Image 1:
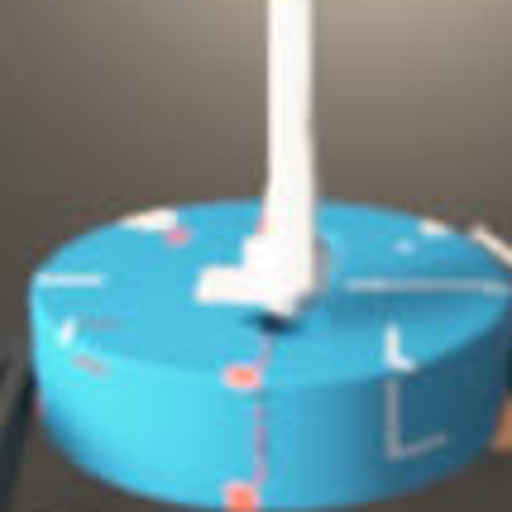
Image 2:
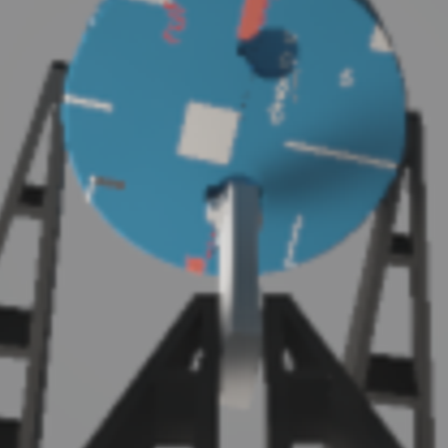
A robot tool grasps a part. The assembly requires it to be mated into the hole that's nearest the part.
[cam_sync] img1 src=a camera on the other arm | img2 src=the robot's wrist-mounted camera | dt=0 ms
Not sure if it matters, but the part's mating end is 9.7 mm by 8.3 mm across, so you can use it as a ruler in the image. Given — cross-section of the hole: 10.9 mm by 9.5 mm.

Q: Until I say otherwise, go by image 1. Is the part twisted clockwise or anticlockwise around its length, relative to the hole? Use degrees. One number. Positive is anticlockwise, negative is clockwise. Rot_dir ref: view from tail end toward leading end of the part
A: 0
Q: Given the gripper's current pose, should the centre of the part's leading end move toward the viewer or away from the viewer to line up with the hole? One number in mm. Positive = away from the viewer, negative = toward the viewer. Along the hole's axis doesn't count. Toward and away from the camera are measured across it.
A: 0.0
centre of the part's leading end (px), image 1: x=294, y=308
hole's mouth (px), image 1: x=294, y=321
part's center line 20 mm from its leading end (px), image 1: x=294, y=145
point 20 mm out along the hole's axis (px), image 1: x=294, y=159
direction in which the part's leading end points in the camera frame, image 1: [0.01, 0.94, 0.34]
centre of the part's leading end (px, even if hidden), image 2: x=238, y=202
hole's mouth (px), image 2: x=238, y=199
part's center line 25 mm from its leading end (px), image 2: x=238, y=262
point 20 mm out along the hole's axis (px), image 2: x=238, y=245
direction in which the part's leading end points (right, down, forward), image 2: [0.00, -0.37, 0.93]
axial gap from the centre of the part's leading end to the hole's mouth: 1.7 mm
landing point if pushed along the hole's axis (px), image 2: x=238, y=199
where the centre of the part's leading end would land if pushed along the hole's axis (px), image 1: x=294, y=321
